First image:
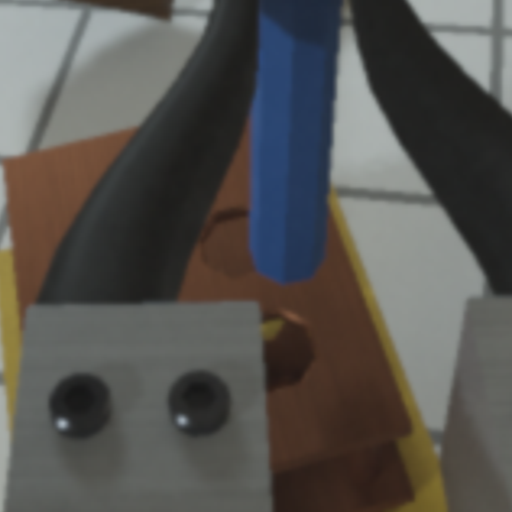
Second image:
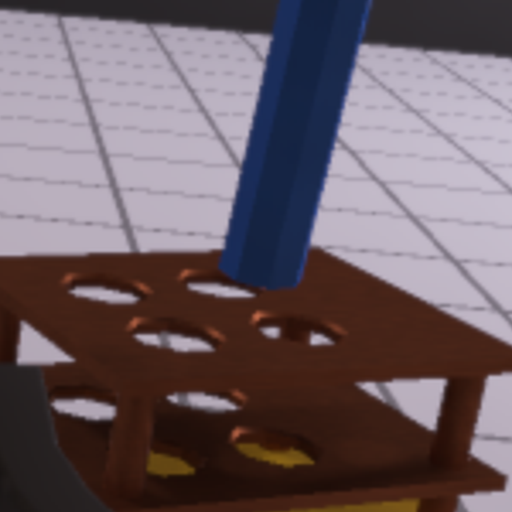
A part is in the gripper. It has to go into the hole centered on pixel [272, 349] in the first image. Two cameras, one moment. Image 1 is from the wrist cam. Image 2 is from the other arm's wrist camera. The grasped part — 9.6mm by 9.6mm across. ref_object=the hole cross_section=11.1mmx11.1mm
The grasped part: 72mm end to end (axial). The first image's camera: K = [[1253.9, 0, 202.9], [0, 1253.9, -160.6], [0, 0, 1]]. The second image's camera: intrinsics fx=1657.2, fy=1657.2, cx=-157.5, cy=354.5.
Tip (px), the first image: x=287, y=252
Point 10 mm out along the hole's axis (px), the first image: x=266, y=305
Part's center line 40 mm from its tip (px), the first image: x=296, y=37
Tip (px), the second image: x=259, y=273
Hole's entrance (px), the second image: x=175, y=333
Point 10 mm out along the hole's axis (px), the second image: x=187, y=258
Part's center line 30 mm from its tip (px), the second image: x=316, y=37
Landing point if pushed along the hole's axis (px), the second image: x=246, y=344
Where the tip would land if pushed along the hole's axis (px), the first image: x=292, y=294
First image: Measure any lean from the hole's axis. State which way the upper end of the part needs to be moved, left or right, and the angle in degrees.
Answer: Left, 6 degrees
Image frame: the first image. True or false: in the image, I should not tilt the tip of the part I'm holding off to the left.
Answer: True
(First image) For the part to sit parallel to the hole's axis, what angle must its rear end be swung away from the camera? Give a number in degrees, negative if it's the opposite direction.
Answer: -1
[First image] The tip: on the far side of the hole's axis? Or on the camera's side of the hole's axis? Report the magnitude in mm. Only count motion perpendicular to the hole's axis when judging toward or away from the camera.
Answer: Far side, 8 mm
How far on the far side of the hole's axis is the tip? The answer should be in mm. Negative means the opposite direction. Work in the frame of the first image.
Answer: +8
